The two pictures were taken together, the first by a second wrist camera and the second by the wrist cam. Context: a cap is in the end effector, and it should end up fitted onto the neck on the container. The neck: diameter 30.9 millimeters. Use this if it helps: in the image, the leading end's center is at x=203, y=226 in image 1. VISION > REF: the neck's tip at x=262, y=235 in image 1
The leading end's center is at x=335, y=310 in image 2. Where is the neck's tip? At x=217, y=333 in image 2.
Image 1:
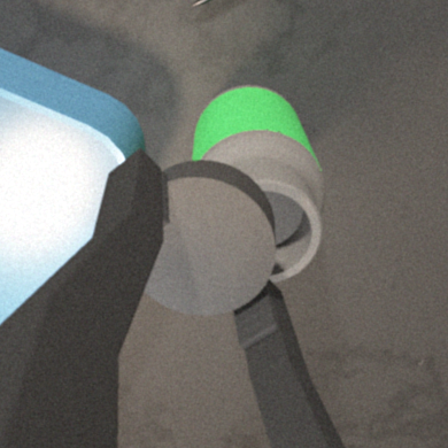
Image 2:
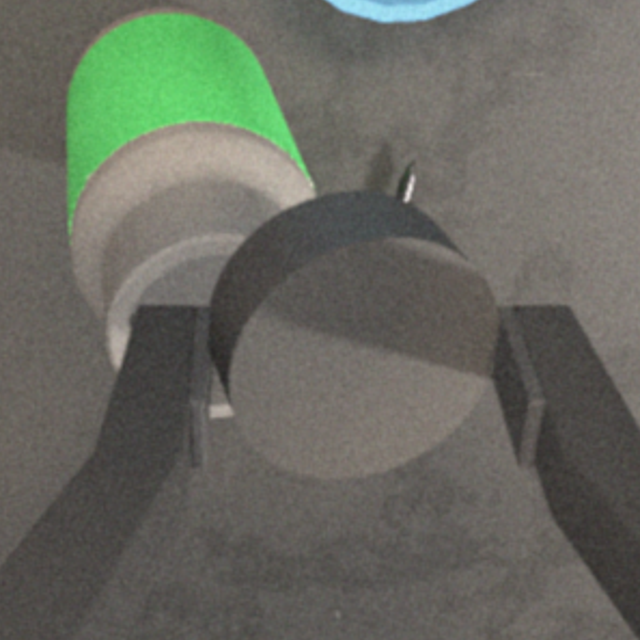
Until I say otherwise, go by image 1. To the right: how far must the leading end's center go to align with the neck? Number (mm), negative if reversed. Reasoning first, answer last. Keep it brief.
Leading end at x=203, y=226, neck at x=262, y=235
Gap along the axis ≈ 8.4 mm
Pushed straight on, it lands at x=203, y=212
Its miss has a component of 56.7 px to the left
Scale that way ≈ 3.88 px/mm
Offset = 56.7 / 3.88 = 14.6 mm
Final answer: 14.6
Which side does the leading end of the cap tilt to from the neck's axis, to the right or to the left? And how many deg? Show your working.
Leading end at x=203, y=226
10 mm back along its center line: x=198, y=244
If it were straight, that would be at x=202, y=246
The difference has a component of 3.5 px to the left
At about 4.34 px/mm, that's 3.5 / 4.34 = 0.8 mm
Its back end leans asin(0.8 / 10) = 5° that way, so its leading end points to the right
Final answer: Right, 5°
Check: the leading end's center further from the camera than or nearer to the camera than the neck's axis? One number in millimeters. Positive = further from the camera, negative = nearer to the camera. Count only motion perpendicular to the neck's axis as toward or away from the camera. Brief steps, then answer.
Image 1: leading end at x=203, y=226, neck at x=262, y=235
Image 2: leading end at x=335, y=310, neck at x=217, y=333
Let g be the gap along the axis, d the offset away from image 1's camera, and s the offset to the right in image 1
s ≈ -14.6 mm
In image 1 it looks -4.1 mm out along the axis: 0.47 g + 0.88 d + 0.09 s = -4.1
In image 2 it looks 0.4 mm out along the axis: 0.58 g - 0.56 d + 0.59 s = 0.4
Solving: g = 8.2 mm, d = -7.6 mm
Final answer: -7.6
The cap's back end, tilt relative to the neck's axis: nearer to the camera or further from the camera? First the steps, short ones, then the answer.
Leading end at x=203, y=226
10 mm back along its center line: x=198, y=244
If it were straight, that would be at x=202, y=246
The difference has a component of 2.4 px nearer to the camera
At about 3.81 px/mm, that's 2.4 / 3.81 = 0.6 mm
Its back end leans asin(0.6 / 10) = 3° that way, so its leading end points further from the camera
Final answer: Nearer
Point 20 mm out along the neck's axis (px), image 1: x=268, y=276
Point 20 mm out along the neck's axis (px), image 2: x=237, y=424
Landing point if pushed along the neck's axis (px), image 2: x=322, y=277
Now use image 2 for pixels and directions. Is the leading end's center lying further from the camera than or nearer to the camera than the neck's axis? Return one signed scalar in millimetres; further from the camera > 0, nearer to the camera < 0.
-3.9
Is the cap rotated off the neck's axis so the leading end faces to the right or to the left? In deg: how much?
Left, 6°
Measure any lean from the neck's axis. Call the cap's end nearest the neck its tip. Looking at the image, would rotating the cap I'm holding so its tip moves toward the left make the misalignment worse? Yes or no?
Yes
